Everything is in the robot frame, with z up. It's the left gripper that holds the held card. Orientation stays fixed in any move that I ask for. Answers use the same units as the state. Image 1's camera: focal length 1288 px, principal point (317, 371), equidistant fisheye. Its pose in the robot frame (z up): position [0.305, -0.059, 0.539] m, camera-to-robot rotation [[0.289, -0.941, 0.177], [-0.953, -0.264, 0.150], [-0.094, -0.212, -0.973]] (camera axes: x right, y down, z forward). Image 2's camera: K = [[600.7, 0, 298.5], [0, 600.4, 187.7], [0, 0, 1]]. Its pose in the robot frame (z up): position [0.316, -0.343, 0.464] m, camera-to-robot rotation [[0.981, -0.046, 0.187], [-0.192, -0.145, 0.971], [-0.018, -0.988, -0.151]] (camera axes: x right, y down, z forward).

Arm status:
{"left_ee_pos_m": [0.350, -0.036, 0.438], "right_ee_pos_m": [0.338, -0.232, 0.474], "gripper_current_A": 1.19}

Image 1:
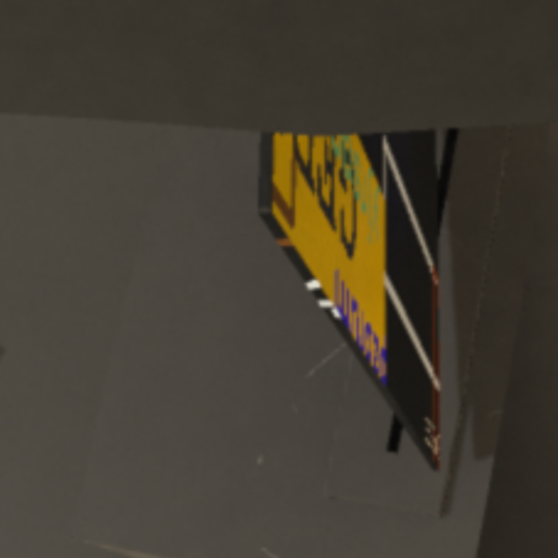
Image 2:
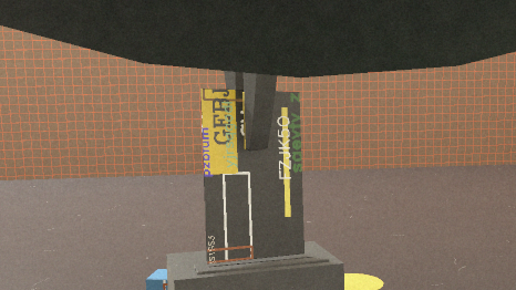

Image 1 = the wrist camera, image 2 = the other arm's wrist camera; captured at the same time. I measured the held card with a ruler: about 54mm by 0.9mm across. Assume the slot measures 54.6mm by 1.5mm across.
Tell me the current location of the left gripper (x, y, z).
[0.350, -0.036, 0.438]
